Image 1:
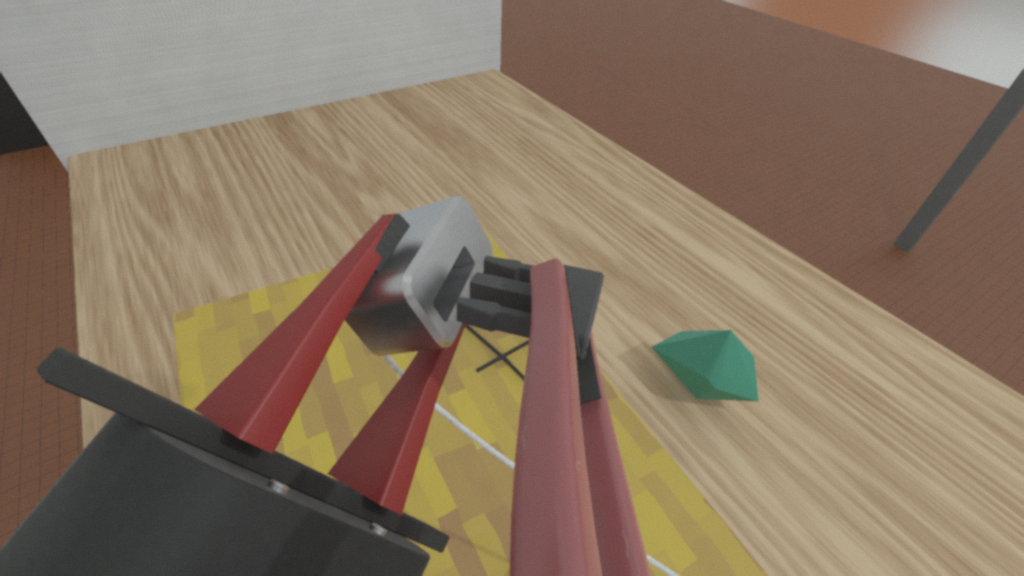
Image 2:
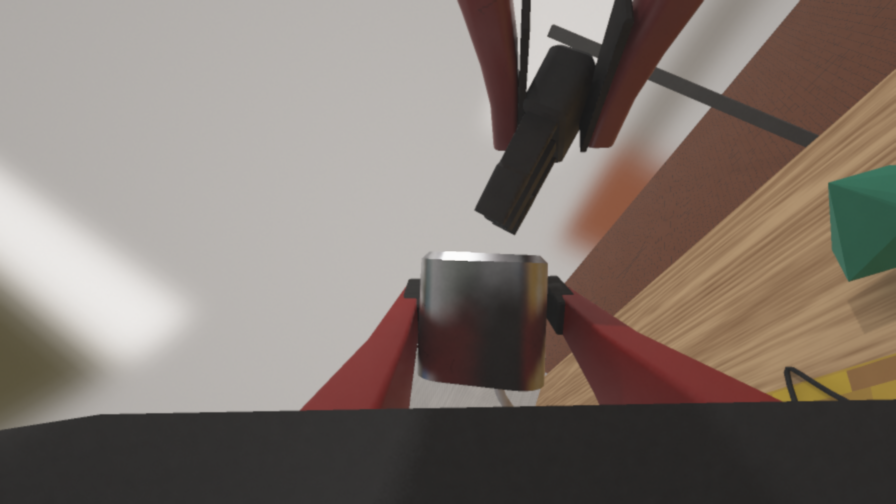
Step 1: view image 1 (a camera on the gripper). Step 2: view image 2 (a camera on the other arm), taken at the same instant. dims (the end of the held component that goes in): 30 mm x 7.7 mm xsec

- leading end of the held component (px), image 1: (472, 286)
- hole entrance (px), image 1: (455, 282)
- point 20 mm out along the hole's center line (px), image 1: (508, 271)
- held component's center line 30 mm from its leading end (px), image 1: (564, 307)
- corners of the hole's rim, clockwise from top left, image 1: (464, 244), (475, 263), (445, 324), (431, 303)
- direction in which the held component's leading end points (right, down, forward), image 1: [-0.96, -0.21, 0.20]
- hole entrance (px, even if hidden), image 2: (496, 255)
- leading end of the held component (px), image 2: (497, 224)
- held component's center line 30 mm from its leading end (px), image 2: (552, 121)
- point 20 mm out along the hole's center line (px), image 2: (499, 185)
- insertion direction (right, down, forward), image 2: [-0.04, 1.00, -0.03]
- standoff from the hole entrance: 8.3 mm
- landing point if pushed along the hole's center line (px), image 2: (495, 255)
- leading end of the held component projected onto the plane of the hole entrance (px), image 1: (450, 290)
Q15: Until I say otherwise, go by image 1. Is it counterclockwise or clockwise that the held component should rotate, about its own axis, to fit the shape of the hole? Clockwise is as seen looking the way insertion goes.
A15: counterclockwise
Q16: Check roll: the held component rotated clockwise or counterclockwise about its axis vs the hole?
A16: clockwise
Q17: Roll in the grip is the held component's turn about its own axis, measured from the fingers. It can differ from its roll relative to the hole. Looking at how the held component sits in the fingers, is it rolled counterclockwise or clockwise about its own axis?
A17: clockwise
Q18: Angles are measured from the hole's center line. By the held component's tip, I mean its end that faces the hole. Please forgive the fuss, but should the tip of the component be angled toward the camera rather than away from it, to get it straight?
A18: No
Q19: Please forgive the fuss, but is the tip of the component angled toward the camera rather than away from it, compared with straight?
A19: Yes
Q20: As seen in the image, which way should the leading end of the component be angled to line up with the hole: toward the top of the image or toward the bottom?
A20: bottom
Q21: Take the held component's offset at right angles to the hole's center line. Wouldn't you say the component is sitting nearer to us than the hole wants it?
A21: Yes
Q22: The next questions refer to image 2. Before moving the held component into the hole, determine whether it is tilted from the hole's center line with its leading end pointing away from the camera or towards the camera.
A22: away
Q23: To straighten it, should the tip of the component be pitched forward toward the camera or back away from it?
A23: The tip should be pitched forward toward the camera.
